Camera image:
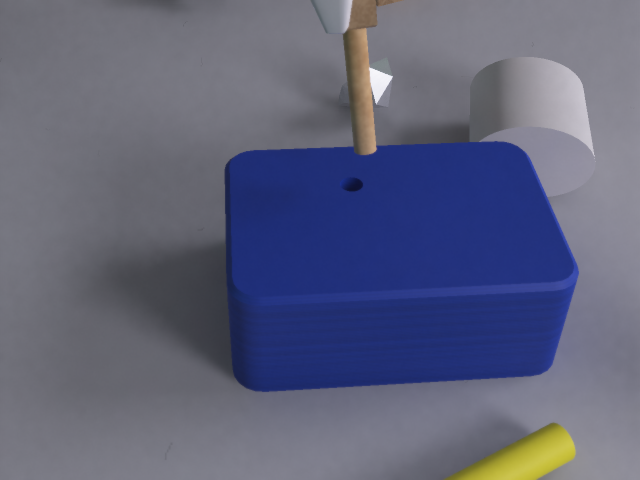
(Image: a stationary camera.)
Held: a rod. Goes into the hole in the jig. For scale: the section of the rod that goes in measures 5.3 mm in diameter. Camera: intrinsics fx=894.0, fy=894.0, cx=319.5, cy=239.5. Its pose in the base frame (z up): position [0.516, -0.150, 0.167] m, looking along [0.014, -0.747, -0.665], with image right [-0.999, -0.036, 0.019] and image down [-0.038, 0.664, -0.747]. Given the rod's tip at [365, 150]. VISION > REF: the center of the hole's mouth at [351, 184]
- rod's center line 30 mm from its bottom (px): [354, 26]
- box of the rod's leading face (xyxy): [354, 145, 376, 154]
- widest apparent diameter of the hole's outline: 23 px
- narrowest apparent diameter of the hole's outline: 14 px
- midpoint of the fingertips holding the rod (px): [344, 20]
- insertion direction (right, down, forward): [-0.02, 0.75, 0.66]
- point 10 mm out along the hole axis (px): [353, 151]
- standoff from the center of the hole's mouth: 11 mm
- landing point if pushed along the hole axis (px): [362, 187]
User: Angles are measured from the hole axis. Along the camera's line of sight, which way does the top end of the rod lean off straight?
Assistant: Away from the camera
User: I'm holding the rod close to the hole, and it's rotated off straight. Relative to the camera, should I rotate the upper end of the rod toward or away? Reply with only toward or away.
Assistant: toward
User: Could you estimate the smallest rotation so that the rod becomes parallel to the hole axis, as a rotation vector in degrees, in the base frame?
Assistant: [-12, -8, 0]
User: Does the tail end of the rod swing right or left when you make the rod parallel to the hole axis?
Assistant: right
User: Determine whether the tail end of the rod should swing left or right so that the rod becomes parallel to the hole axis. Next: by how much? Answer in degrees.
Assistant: right, 8°
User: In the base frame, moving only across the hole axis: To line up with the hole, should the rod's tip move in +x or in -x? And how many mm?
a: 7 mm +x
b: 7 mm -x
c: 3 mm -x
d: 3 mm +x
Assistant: d
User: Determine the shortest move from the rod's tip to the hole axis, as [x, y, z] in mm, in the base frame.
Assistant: [2.8, -1.1, 0.0]
